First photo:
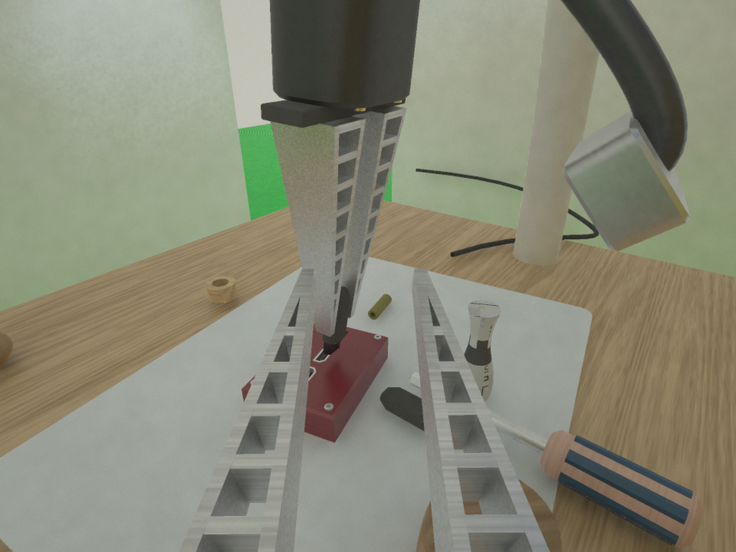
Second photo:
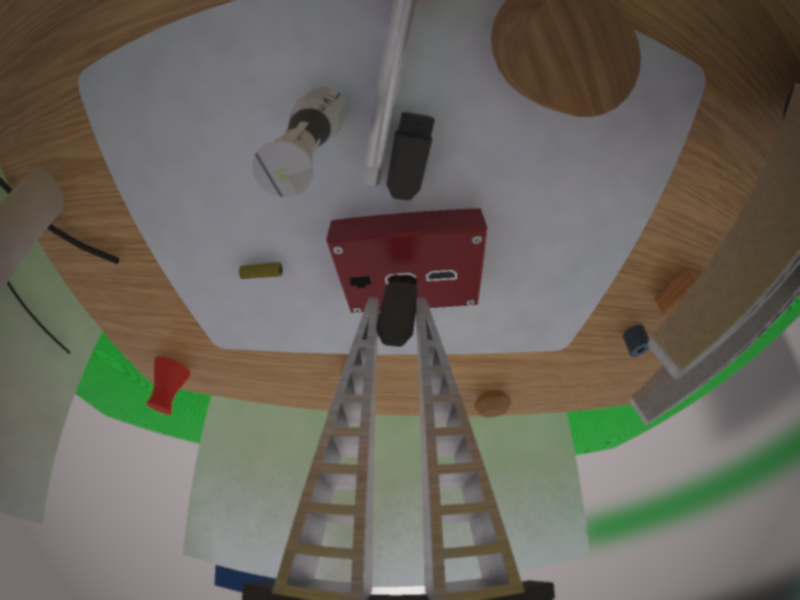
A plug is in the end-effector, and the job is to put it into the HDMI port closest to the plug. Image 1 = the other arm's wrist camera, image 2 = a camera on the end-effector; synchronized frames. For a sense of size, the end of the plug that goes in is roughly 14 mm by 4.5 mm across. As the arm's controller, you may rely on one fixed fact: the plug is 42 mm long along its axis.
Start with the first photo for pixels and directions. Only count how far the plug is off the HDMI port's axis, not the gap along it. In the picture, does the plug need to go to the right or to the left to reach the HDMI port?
It needs to go to the left.

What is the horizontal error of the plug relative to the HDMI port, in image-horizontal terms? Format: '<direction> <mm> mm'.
right 5 mm

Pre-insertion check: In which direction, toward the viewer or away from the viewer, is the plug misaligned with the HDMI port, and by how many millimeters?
Toward the viewer, 5 mm

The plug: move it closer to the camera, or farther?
Farther

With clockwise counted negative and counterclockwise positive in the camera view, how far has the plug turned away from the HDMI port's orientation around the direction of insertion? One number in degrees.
-6°

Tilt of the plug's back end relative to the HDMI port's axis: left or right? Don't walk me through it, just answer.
Right

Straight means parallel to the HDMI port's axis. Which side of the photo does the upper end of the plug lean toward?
The right.

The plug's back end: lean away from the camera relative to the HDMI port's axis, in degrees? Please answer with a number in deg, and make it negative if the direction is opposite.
2
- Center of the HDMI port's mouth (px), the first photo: [324, 354]
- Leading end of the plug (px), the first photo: [332, 350]
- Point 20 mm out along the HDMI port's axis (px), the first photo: [322, 327]
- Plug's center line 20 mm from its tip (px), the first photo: [335, 322]
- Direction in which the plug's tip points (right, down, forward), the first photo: [-0.15, 0.90, 0.41]
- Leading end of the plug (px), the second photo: [403, 278]
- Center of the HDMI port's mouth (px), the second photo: [400, 278]
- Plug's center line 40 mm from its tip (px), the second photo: [393, 338]
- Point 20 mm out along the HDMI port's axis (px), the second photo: [400, 306]
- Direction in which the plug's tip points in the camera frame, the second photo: [0.12, -0.69, 0.72]
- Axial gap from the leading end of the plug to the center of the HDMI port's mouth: 7 mm
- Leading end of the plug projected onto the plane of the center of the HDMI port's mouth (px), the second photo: [403, 268]
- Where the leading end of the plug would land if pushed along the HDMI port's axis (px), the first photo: [332, 359]
